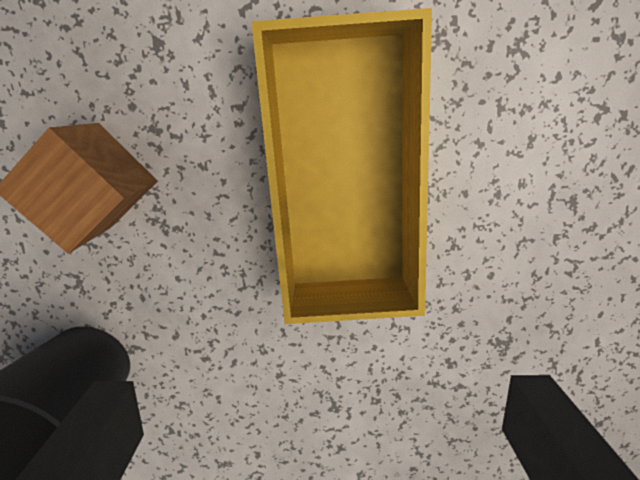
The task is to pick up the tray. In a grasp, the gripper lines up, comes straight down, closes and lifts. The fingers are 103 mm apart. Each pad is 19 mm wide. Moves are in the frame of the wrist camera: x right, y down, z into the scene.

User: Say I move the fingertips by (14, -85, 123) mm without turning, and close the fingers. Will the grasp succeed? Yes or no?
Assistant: Yes
